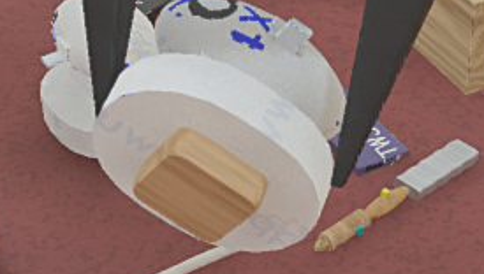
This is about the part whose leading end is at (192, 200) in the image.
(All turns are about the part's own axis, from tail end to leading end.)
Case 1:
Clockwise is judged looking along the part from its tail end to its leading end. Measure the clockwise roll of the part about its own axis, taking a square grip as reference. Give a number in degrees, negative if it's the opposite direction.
-31
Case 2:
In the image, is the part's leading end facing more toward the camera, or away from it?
Toward
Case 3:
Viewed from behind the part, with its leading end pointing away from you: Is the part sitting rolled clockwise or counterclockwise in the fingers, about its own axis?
Counterclockwise
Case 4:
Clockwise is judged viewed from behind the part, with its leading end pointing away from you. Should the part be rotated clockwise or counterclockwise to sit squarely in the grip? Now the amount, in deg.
31 deg clockwise
